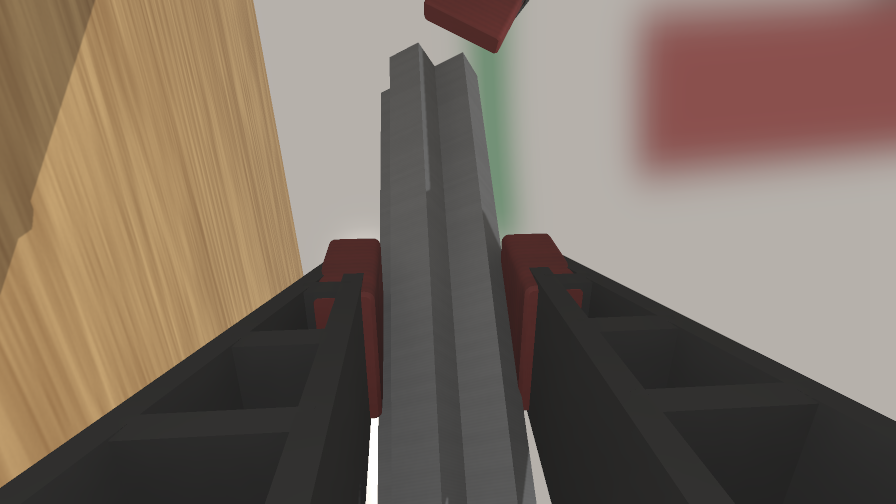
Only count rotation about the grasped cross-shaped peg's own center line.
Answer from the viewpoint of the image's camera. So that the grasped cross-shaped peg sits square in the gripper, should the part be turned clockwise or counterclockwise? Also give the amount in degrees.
31° clockwise

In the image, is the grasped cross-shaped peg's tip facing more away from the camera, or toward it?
Away
